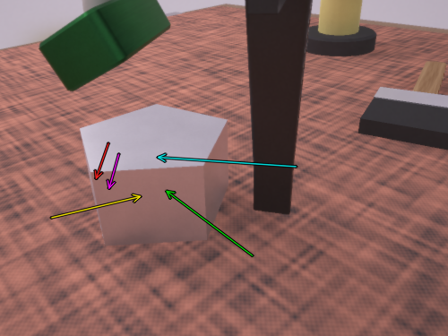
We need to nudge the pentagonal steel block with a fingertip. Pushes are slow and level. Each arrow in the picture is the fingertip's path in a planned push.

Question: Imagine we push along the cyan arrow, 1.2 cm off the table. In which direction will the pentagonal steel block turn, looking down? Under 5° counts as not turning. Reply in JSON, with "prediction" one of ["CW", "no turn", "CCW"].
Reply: {"prediction": "CCW"}
